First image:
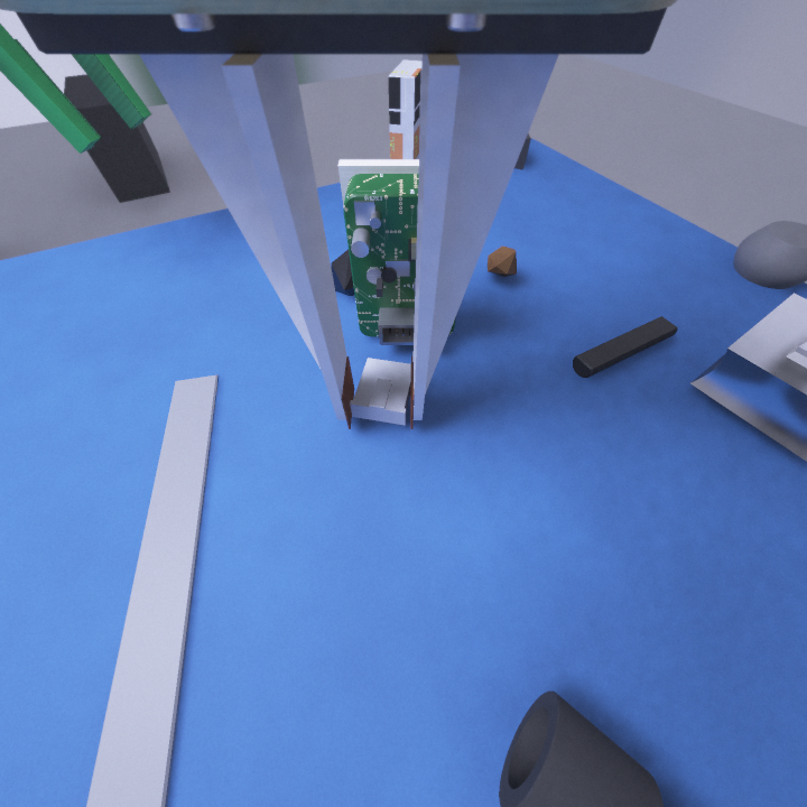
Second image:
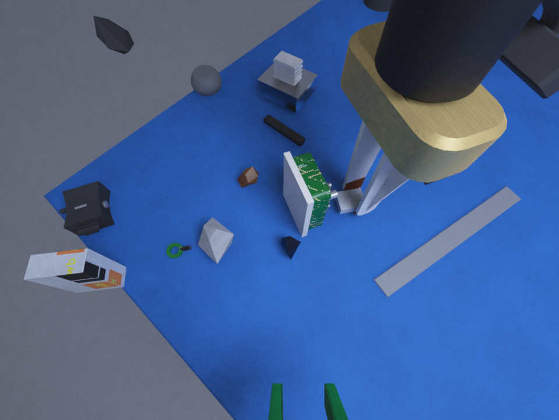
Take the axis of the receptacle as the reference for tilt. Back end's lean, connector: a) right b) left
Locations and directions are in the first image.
b

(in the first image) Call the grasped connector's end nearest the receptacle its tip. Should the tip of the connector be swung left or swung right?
It should be swung left.

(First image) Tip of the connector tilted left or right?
Right

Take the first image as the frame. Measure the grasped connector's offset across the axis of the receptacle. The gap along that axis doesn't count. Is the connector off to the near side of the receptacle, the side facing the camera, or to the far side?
far

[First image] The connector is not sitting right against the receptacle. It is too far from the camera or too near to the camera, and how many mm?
Too far from the camera, by 7.0 mm.

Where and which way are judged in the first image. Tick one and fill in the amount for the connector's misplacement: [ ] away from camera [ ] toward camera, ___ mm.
Away from camera, 7.0 mm

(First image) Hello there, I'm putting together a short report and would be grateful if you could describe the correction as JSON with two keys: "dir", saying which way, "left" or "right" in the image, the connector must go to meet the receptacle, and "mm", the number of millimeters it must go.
{"dir": "right", "mm": 6.7}

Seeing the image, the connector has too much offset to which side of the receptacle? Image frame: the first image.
The left

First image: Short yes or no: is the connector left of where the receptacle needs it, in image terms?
Yes
